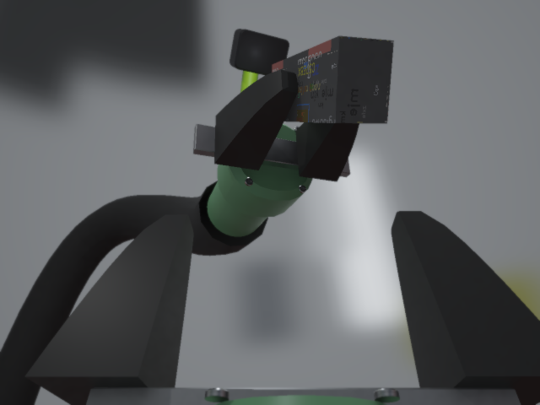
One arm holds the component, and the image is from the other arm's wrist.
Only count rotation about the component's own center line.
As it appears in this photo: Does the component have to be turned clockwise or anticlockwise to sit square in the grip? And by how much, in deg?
10° clockwise

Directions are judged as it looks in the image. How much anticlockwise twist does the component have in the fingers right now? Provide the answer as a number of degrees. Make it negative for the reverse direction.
10

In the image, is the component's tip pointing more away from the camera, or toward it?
Toward
